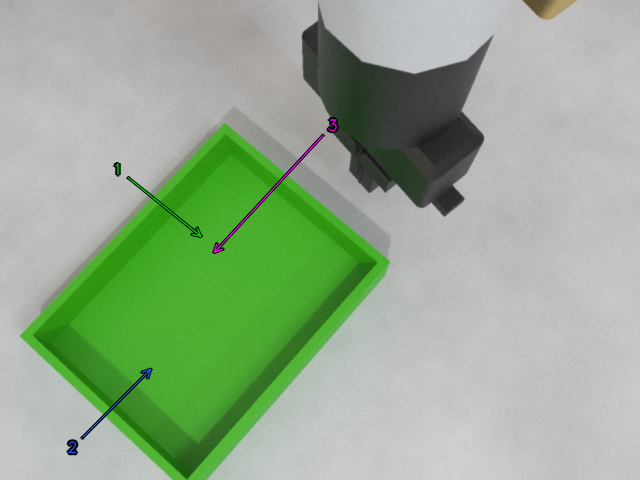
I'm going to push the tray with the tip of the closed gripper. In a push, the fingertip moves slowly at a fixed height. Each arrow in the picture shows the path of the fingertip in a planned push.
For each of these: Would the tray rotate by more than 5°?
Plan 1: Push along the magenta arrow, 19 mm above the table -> Yes.
